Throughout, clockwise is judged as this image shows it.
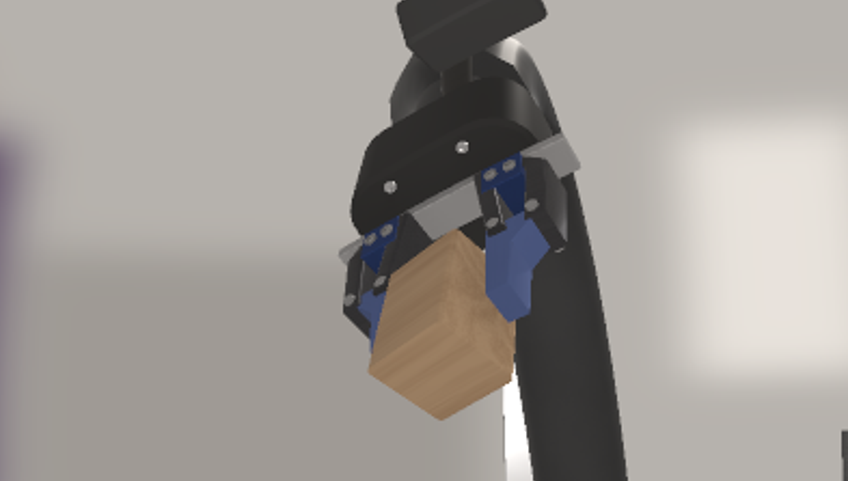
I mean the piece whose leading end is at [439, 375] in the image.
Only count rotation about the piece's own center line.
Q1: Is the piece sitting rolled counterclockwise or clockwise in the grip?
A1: counterclockwise
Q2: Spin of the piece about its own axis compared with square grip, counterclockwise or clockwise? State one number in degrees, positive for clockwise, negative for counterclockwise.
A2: -12
